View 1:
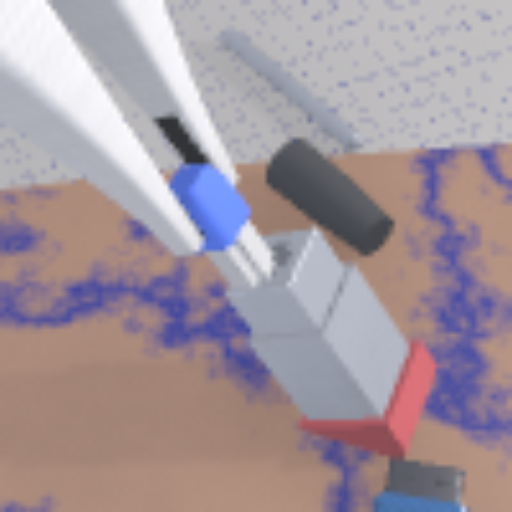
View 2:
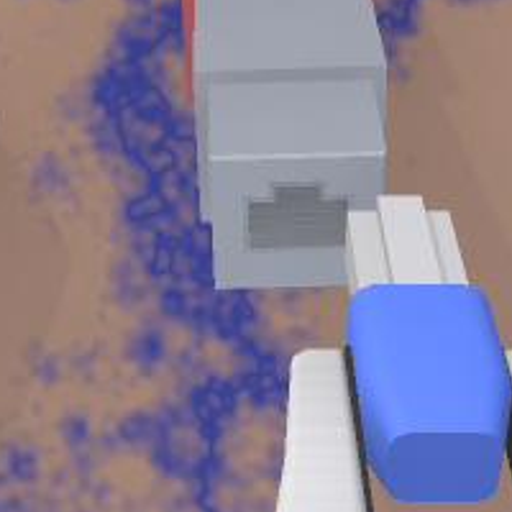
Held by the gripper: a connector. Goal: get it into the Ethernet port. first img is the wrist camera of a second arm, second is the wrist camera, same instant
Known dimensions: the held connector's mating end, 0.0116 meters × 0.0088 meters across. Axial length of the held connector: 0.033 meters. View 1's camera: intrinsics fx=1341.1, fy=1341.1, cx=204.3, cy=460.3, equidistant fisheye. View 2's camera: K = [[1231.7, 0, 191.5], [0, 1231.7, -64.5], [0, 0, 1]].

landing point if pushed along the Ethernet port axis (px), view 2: (388, 197)
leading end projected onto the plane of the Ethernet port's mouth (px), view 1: (267, 290)
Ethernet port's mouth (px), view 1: (270, 260)
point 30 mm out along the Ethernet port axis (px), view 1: (210, 177)
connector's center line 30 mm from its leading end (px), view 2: (438, 442)

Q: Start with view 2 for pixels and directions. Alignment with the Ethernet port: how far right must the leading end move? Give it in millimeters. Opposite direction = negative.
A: -11
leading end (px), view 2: (395, 233)
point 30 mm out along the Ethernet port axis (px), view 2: (316, 418)
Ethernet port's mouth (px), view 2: (298, 224)
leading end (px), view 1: (254, 273)
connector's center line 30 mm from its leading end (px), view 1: (190, 187)

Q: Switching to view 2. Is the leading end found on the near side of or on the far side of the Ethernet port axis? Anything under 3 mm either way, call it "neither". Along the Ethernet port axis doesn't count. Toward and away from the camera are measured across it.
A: neither

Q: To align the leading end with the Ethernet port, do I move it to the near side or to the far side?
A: far side

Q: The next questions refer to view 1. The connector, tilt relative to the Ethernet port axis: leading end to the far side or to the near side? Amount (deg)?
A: 0°
